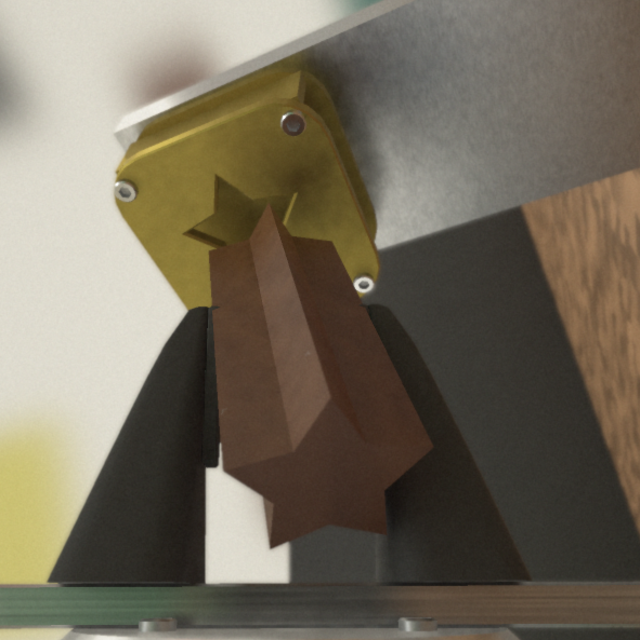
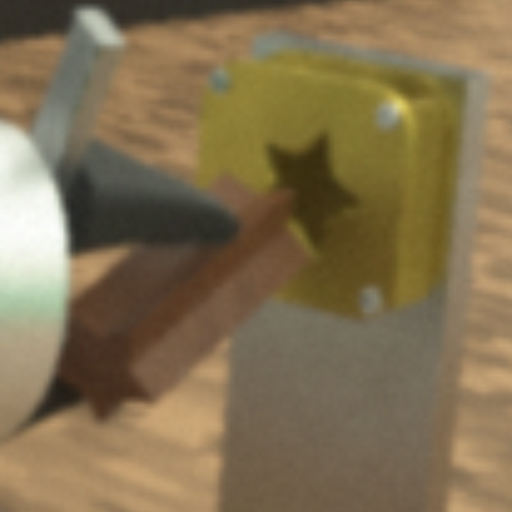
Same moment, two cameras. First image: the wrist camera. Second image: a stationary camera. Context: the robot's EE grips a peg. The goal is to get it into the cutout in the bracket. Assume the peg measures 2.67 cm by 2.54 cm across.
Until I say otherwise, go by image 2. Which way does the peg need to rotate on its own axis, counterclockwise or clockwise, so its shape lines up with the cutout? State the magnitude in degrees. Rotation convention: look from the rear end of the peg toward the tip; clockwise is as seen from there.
23° counterclockwise
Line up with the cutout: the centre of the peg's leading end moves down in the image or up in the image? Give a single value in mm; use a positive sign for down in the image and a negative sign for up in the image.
-4.3
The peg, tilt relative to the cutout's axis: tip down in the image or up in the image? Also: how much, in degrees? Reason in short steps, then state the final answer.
Tip at [258, 225]
50 mm back along its center line: [140, 330]
If it were straight, that would be at [122, 267]
The difference has a component of 66.4 px down in the image
At about 4.93 px/mm, that's 66.4 / 4.93 = 13.5 mm
Its rear end leans asin(13.5 / 50) = 16° that way, so its tip points up in the image
Answer: 16° up
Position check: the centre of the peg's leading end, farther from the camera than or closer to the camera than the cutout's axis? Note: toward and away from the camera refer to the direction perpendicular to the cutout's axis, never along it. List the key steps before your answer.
Image 2: tip at [258, 225], cutout at [303, 191]
Image 1: tip at [271, 264], cutout at [247, 230]
Let g be the gap along the axis, d the offset away from image 2's camera, and s the offset downward in image 2
s ≈ 4.3 mm
In image 2 it looks 11.4 mm out along the axis: 0.56 g + 0.83 d - 0.01 s = 11.4
In image 1 it looks 6.7 mm across the axis (right is positive): 0.88 d + 0.47 s = 6.7
Solving: g = 12.6 mm, d = 5.3 mm
Answer: farther
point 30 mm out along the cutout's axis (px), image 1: [229, 313]
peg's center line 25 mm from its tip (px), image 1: [286, 321]
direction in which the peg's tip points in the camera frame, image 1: [-0.13, -0.54, 0.83]
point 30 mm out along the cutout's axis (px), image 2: [226, 214]
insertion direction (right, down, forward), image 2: [0.60, -0.19, 0.78]
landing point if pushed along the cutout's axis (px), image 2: [290, 216]
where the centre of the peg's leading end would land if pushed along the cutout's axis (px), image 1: [276, 232]
